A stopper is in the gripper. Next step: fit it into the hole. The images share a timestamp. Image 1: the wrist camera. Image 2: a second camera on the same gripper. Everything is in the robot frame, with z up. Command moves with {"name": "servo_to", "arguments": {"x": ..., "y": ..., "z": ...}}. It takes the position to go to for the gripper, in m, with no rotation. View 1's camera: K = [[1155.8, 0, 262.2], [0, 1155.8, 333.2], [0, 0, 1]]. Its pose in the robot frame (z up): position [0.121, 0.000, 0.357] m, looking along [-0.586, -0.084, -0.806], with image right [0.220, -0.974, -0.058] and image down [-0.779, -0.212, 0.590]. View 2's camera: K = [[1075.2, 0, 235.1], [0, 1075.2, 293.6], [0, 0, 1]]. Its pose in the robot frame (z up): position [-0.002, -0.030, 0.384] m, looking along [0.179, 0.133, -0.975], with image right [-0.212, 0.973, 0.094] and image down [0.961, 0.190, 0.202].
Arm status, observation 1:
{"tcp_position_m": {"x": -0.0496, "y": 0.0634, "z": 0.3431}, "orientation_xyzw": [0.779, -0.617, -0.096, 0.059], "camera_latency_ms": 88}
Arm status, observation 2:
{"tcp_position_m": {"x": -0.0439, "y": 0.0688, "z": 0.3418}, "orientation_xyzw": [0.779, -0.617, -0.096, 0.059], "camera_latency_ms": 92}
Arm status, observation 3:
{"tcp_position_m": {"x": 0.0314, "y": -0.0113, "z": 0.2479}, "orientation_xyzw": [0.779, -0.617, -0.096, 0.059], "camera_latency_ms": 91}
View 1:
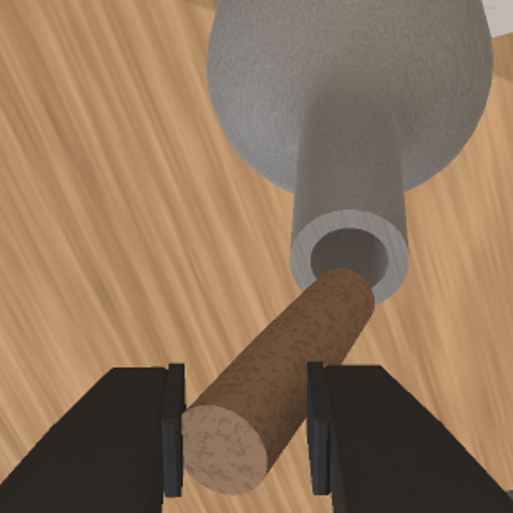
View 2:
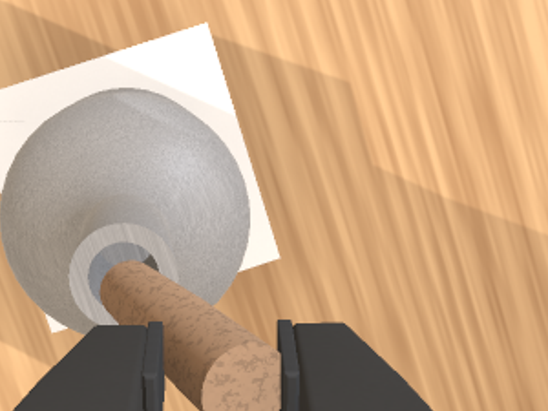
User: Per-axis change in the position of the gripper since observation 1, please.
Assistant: {"x": 0.0810, "y": -0.0747, "z": -0.0952}

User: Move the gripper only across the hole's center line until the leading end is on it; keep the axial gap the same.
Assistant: {"name": "servo_to", "arguments": {"x": 0.0315, "y": -0.0121, "z": 0.2479}}

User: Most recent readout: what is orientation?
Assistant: [0.779, -0.617, -0.096, 0.059]
